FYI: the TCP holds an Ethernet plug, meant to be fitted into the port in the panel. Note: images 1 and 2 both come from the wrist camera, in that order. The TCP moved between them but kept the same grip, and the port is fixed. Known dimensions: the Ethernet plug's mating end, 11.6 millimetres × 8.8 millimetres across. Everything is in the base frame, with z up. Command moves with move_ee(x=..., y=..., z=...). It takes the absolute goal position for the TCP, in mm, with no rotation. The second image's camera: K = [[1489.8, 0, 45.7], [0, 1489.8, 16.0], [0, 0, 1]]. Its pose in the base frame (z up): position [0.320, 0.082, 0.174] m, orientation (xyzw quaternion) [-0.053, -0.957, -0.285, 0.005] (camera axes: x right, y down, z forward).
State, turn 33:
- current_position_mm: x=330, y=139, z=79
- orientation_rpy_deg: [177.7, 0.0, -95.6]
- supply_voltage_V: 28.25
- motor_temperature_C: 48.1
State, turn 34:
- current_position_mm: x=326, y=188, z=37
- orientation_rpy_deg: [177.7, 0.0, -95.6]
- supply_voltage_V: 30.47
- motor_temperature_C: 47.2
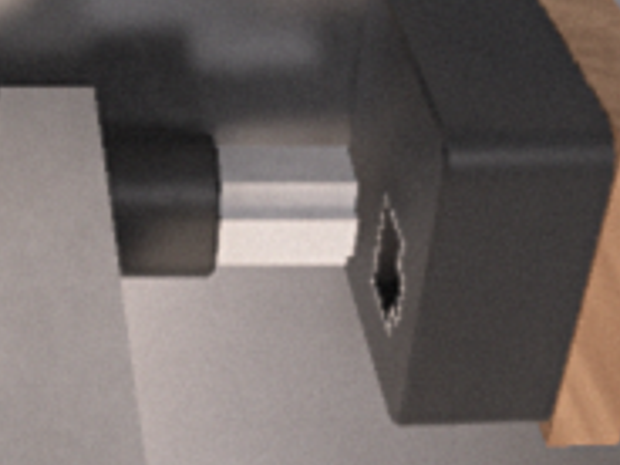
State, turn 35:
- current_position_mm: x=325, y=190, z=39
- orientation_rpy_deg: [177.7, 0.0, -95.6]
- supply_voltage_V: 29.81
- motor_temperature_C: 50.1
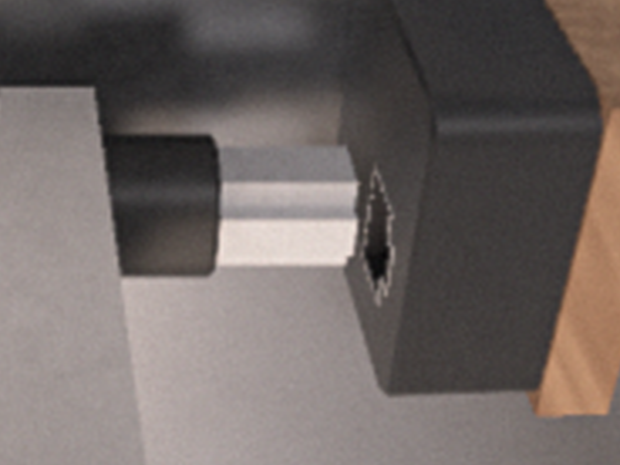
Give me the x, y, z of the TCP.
x=325, y=190, z=39
